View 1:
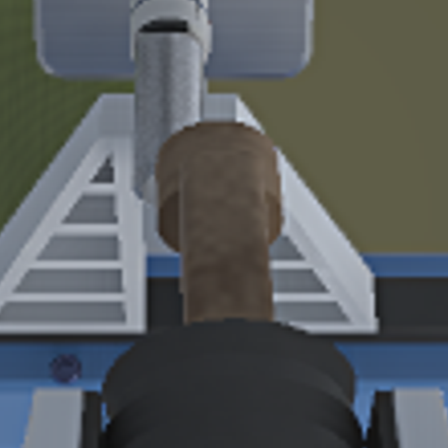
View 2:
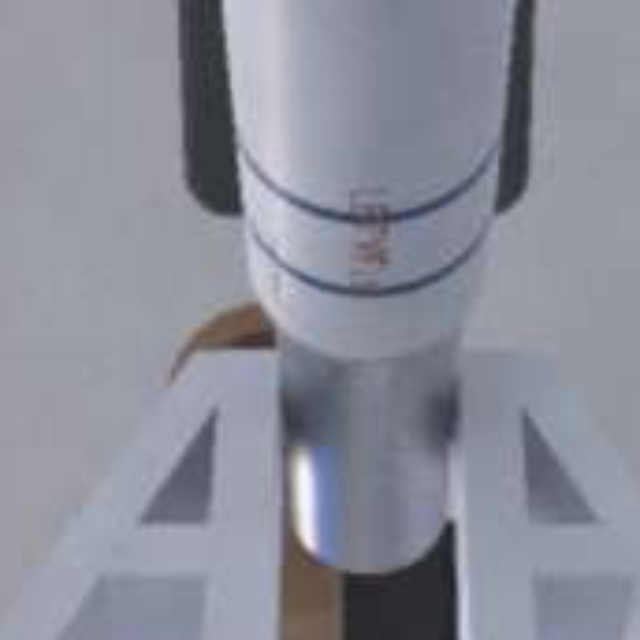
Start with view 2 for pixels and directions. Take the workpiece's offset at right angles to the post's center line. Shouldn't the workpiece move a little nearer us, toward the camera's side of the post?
Yes
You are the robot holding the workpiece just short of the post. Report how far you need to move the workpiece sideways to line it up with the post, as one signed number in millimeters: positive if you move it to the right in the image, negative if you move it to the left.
+4.9 mm
